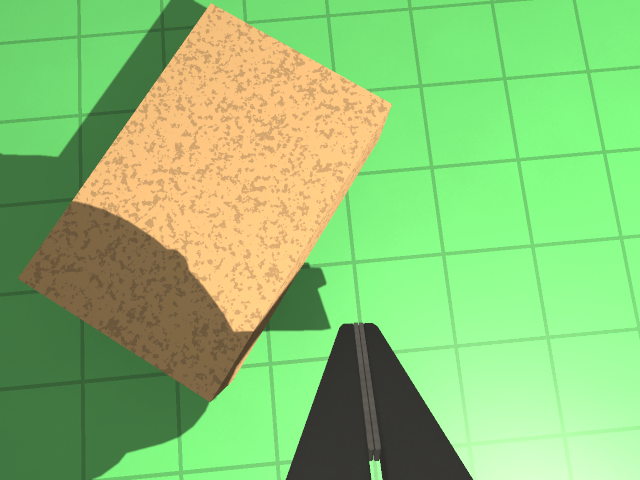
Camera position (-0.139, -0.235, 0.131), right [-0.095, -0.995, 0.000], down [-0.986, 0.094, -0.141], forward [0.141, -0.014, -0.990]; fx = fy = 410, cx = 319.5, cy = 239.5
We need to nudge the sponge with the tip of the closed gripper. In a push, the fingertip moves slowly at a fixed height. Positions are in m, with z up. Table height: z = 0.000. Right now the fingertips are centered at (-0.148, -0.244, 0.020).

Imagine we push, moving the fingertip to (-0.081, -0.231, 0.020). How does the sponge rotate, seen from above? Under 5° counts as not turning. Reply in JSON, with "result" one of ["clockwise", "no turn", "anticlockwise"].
{"result": "anticlockwise"}

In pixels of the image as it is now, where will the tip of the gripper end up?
(286, 96)

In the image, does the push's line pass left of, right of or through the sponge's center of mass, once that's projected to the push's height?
Right of it

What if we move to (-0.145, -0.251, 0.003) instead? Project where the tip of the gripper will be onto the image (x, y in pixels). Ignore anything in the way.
(374, 312)

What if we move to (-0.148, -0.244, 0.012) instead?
(355, 326)

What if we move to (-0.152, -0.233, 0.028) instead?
(318, 352)

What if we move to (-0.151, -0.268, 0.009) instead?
(437, 328)
